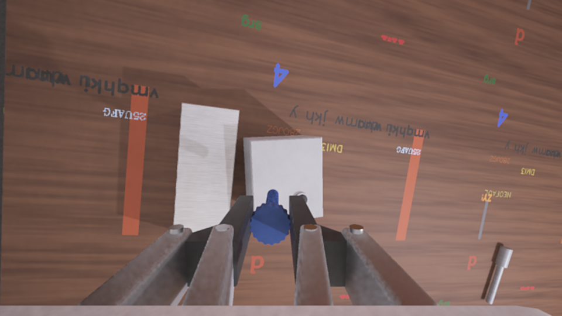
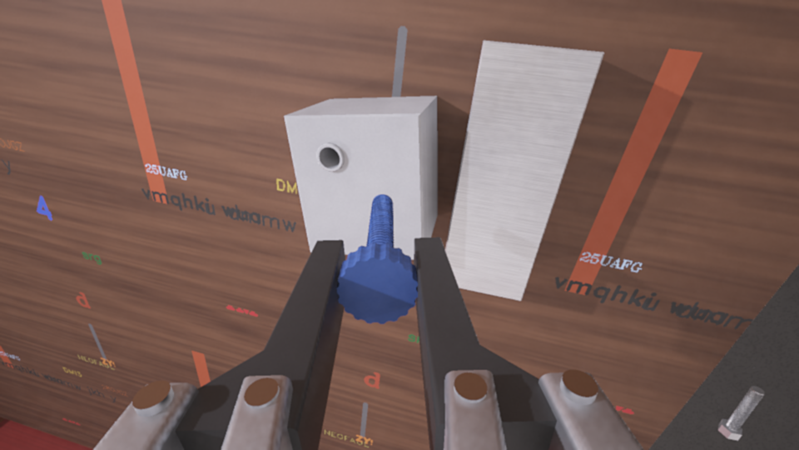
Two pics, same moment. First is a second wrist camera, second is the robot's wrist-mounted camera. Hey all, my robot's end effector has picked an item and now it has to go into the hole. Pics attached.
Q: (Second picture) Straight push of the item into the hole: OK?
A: Not yet. Tilt the item's rear end 13.8 deg left, pivoting on its tip. Shift the item 27 mm left and 10 mm up in the image. Then guide it straight in.
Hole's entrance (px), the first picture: [301, 200]
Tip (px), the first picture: [272, 194]
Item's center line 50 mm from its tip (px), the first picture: [270, 223]
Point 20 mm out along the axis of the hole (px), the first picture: [311, 208]
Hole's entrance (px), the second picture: [329, 158]
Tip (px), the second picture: [382, 203]
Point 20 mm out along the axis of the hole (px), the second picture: [307, 174]
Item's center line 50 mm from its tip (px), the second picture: [377, 287]
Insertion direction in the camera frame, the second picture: [0.22, -0.45, 0.86]
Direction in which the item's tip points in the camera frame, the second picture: [-0.01, -0.45, 0.89]
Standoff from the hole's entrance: 17 mm
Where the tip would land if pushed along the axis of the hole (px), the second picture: [393, 186]
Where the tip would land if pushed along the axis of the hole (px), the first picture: [268, 188]

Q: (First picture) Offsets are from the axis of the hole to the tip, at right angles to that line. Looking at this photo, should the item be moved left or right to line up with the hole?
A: It should be moved right.

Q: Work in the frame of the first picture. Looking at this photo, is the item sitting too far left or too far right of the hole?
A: It's sitting too far left.
